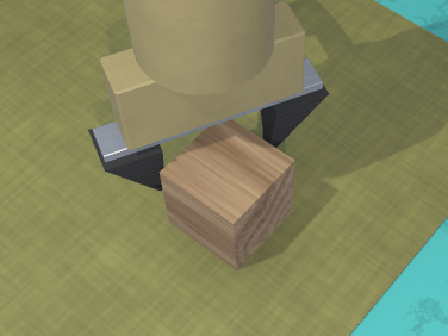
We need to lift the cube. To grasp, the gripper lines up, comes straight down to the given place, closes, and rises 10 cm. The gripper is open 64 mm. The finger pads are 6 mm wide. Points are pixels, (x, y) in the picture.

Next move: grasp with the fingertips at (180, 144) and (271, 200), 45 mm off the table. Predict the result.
It's held firmly, and lifts cleanly.
